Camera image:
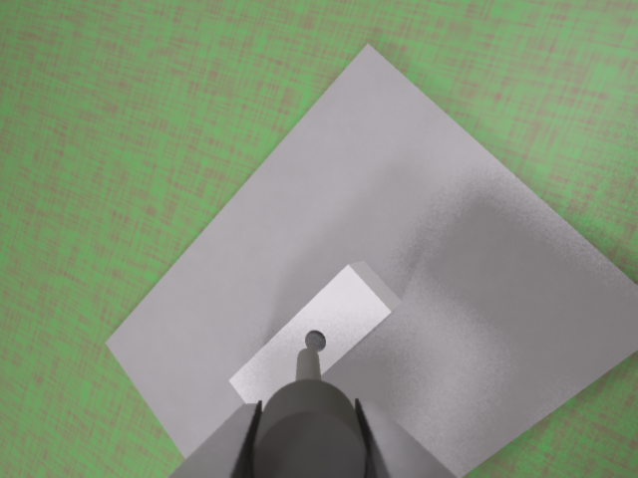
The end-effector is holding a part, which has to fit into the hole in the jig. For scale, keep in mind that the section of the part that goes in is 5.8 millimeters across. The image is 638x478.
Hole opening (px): [315, 341]
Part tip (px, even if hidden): [308, 358]
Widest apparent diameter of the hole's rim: 23 px
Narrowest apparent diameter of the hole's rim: 20 px
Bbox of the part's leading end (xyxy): [299, 349, 316, 366]
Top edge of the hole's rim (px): [315, 330]
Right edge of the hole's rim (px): [326, 342]
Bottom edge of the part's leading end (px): [308, 366]
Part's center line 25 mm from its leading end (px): [308, 393]
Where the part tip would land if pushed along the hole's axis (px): [329, 342]
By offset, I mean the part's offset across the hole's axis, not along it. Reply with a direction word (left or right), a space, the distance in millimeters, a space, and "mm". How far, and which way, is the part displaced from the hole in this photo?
right 4.5 mm
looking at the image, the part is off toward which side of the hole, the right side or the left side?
the right side
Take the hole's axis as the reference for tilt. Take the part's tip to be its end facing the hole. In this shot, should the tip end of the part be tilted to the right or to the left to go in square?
It should be tilted to the right.
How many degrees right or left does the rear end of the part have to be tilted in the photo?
21° left.
